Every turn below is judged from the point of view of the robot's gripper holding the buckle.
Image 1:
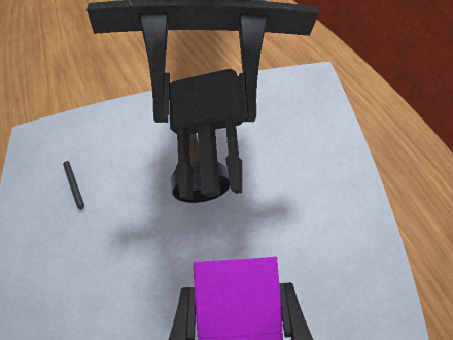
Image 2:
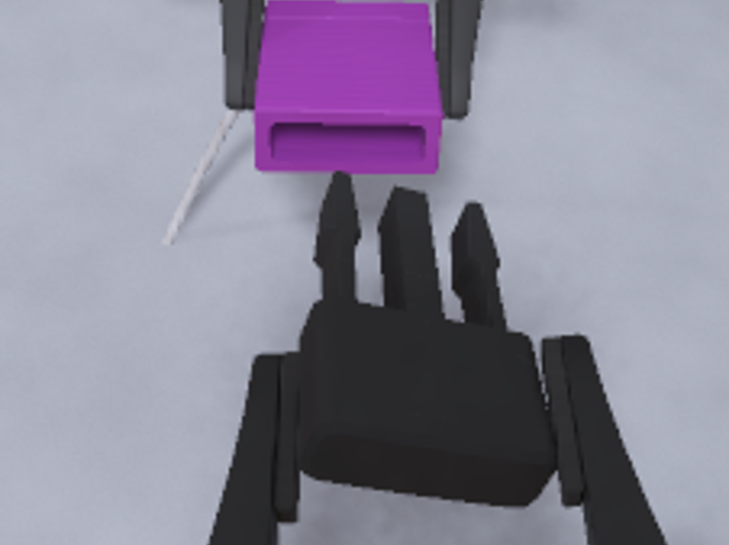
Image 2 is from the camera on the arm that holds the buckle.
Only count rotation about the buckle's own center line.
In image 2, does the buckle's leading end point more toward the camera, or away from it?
Away
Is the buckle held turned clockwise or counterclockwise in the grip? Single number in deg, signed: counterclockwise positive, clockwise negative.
-21.7
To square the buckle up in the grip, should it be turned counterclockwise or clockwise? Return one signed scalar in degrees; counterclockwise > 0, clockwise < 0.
21.7
